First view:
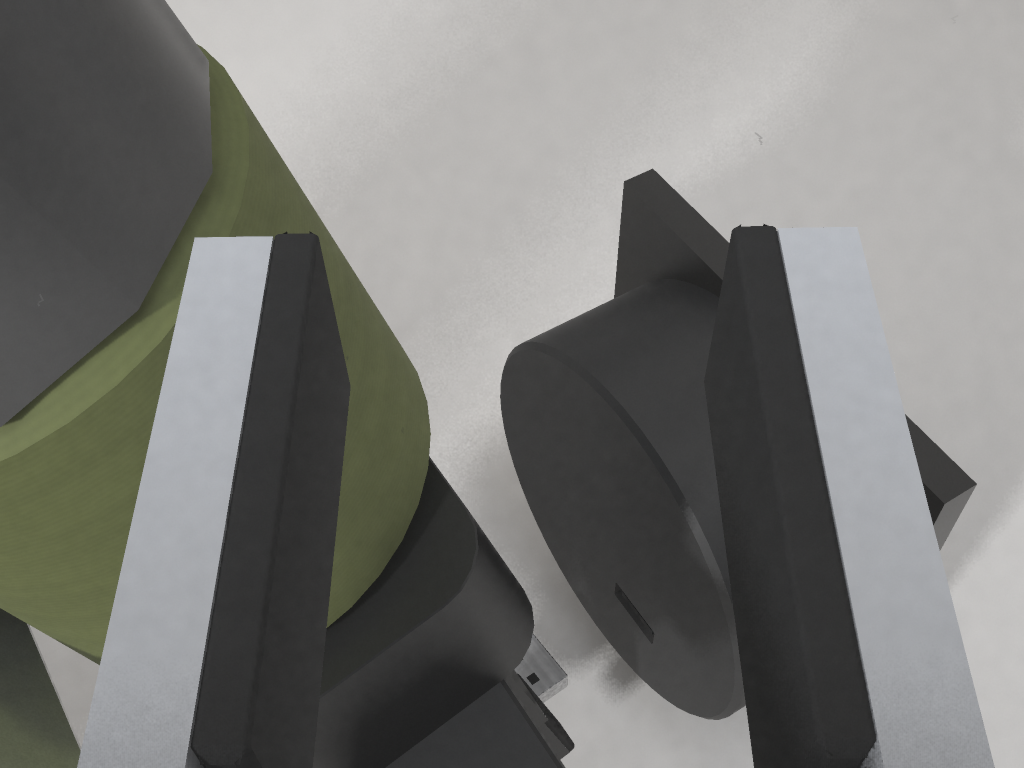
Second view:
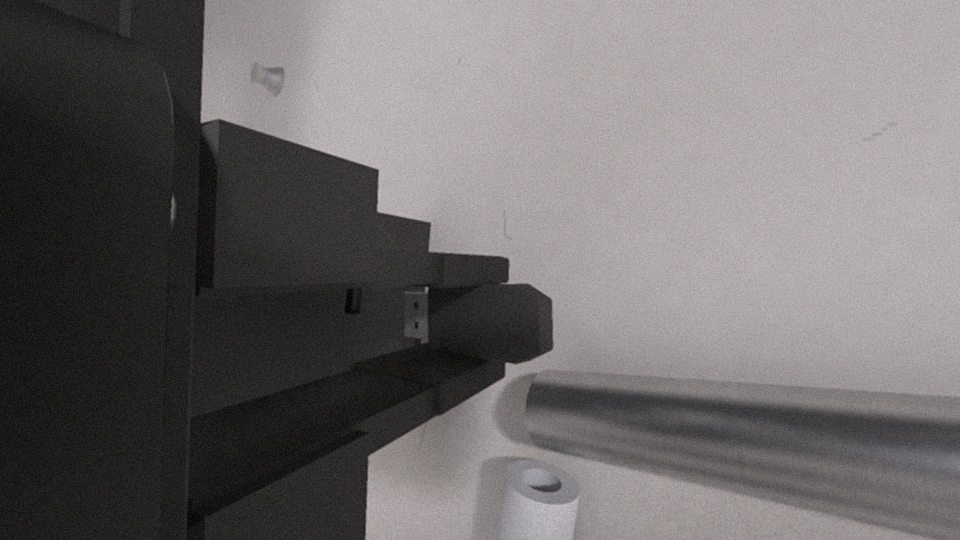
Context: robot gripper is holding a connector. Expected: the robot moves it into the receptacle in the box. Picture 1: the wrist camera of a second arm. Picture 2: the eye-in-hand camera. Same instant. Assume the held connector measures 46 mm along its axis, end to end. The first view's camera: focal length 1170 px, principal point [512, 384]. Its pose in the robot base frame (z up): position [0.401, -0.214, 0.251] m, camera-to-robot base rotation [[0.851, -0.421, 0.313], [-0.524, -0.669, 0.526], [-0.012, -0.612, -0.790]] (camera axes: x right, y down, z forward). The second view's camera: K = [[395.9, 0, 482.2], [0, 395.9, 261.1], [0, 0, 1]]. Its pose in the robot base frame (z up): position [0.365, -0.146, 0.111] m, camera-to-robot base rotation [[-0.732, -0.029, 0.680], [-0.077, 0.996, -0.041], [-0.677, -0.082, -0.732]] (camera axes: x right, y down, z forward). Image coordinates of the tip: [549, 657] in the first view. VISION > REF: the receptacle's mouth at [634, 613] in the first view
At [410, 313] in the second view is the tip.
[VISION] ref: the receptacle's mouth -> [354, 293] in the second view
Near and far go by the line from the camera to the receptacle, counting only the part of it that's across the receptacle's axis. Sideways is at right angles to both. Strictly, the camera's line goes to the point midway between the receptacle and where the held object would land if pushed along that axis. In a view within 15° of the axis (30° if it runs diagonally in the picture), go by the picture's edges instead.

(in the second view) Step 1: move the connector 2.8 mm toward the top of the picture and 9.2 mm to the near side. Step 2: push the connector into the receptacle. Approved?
No. Swing the connector's back end 4° toward the bottom of the picture and 2° to the far side, pivoting on its tip. Roll it 3° clockwise, as seen from its back end. Then make that move, and push it straight in.
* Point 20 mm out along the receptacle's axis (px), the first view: [544, 666]
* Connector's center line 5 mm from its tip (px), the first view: [528, 672]
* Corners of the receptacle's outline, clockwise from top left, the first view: [615, 581], [654, 633], [652, 644], [614, 594]
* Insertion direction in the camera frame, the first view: [0.85, -0.42, 0.31]
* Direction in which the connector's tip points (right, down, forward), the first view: [0.81, -0.45, 0.37]
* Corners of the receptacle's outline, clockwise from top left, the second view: [348, 271], [363, 272], [359, 314], [344, 314]
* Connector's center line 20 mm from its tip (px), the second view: [458, 317]
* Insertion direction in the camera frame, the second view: [-0.73, -0.03, 0.68]
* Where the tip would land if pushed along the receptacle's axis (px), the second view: [378, 307]
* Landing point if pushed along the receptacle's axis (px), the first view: [618, 617]
